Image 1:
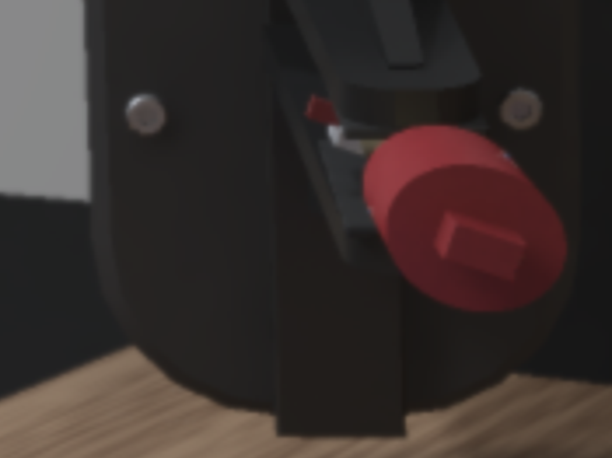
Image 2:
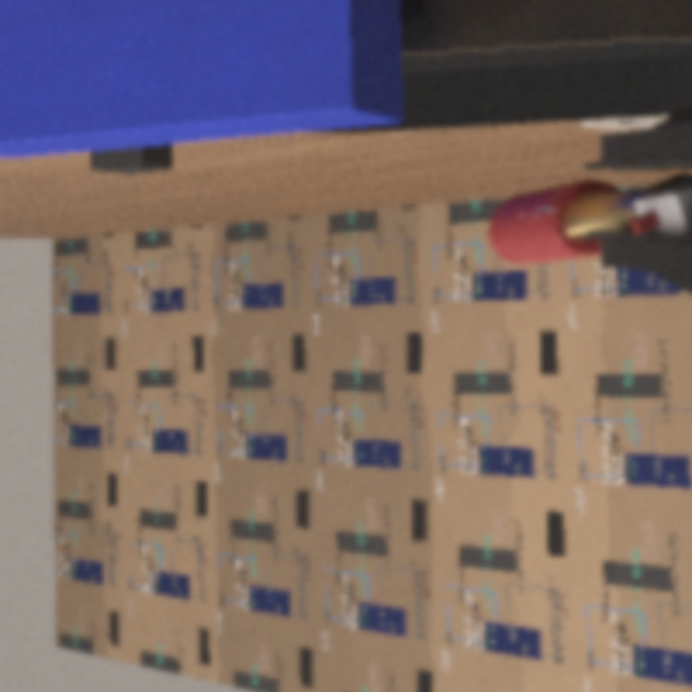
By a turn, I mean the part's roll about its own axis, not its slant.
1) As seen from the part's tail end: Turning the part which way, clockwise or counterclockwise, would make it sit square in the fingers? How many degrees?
Clockwise, 20 degrees

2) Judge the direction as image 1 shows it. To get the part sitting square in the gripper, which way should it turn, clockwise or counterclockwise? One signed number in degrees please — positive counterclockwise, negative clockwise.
20

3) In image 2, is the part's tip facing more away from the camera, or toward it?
Away
